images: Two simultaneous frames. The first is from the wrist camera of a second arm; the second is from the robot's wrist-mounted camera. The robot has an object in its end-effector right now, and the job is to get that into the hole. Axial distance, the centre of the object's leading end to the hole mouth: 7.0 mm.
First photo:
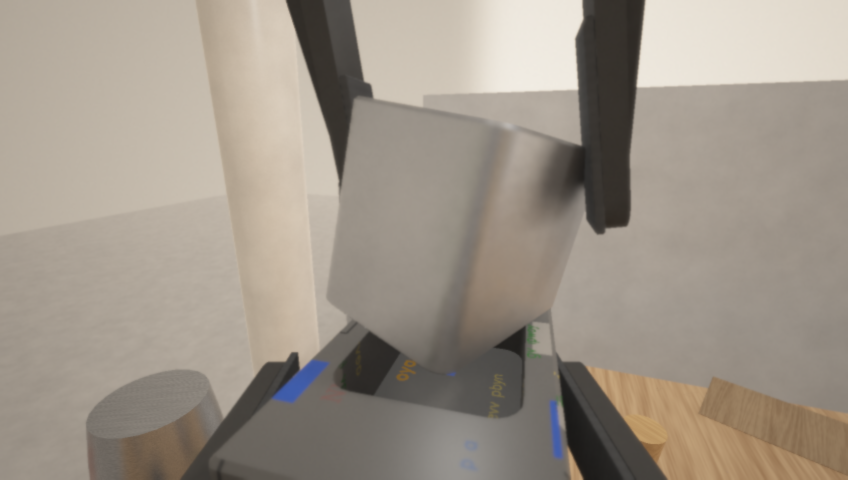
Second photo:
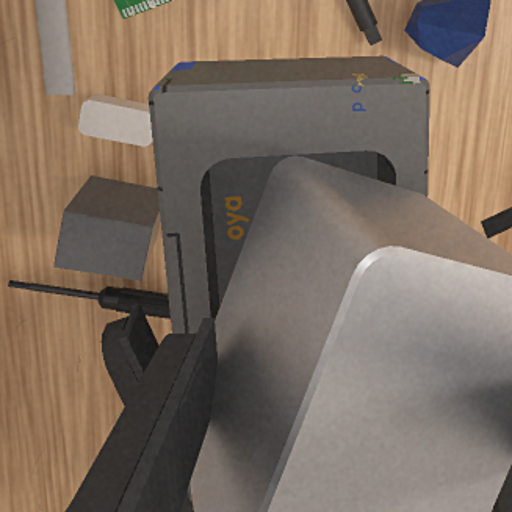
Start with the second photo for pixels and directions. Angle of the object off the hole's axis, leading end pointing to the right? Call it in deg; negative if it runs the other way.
-11.6

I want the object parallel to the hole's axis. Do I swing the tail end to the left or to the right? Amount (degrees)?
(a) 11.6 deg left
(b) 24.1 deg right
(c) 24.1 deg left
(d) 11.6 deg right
a

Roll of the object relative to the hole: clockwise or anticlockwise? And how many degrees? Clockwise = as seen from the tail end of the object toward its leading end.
Clockwise, 23.5 deg

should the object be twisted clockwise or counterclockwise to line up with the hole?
counterclockwise

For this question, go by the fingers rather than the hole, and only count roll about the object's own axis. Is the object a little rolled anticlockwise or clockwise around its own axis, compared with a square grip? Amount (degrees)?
Clockwise, 23.3 deg

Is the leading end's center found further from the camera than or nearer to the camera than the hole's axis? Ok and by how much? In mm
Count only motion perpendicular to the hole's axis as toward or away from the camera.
0 mm

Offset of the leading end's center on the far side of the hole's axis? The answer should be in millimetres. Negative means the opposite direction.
0

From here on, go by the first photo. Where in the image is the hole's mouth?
(448, 329)

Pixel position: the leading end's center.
(451, 301)

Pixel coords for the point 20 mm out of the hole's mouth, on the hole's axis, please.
(450, 247)

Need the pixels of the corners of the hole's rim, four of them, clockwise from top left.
(410, 282), (527, 295), (523, 424), (320, 386)

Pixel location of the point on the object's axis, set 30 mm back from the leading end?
(484, 173)

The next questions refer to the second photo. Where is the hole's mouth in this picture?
(305, 291)

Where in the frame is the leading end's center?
(311, 307)

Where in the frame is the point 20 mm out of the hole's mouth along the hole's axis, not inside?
(315, 354)

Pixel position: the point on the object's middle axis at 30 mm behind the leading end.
(376, 417)

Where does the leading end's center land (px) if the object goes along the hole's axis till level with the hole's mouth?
(308, 288)

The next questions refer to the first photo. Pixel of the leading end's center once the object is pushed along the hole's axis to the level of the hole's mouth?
(451, 329)

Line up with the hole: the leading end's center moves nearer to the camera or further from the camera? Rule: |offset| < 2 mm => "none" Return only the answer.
none

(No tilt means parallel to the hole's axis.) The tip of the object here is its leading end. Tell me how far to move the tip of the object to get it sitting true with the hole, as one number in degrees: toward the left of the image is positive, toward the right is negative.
-11.5°

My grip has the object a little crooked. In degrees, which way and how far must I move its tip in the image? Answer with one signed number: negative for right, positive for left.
-11.5°
